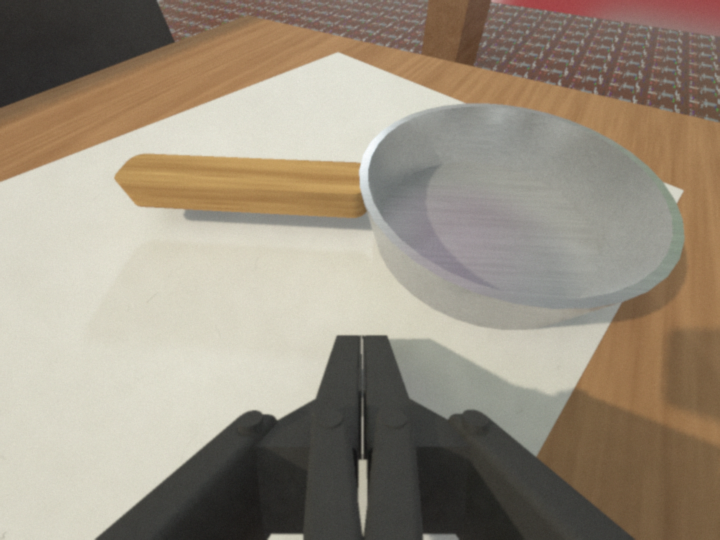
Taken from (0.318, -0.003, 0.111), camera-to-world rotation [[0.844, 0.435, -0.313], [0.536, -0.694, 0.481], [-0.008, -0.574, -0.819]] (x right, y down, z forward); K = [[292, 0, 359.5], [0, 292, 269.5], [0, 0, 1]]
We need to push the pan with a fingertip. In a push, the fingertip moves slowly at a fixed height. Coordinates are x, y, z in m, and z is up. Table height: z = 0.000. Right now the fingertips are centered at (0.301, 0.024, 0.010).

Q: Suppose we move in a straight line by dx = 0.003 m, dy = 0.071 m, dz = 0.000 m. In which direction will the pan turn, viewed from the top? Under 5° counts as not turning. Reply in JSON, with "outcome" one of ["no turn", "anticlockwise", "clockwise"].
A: {"outcome": "no turn"}
